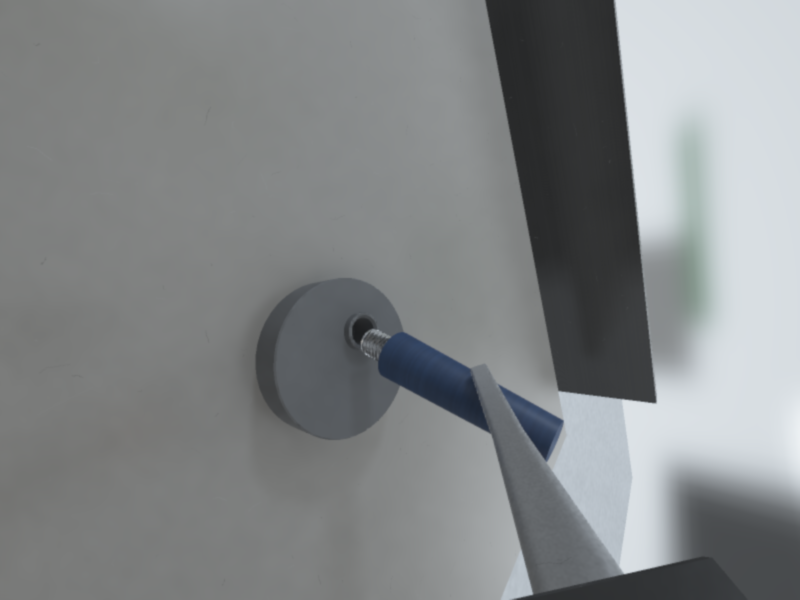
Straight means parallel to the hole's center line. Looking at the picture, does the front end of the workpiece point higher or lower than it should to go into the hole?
higher
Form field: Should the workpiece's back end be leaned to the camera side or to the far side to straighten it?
The back end should be leaned 6° to the camera side.
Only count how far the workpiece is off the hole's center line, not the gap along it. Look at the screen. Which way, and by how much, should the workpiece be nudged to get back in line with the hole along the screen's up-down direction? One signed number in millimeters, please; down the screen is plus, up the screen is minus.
-5.5 mm
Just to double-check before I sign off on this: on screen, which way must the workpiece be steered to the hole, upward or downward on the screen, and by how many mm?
Upward, 5.5 mm
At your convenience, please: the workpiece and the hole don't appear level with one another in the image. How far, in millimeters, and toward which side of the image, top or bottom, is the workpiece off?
Toward the bottom, 5.5 mm
